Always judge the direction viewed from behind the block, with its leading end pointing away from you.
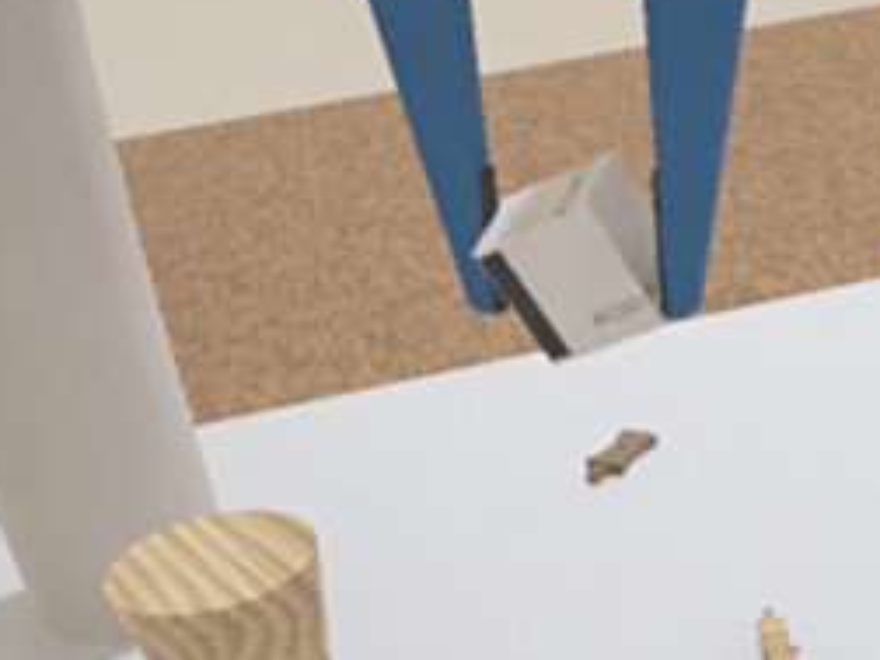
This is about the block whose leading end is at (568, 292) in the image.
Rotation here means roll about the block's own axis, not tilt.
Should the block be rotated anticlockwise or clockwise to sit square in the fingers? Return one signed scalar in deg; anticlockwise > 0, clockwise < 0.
21
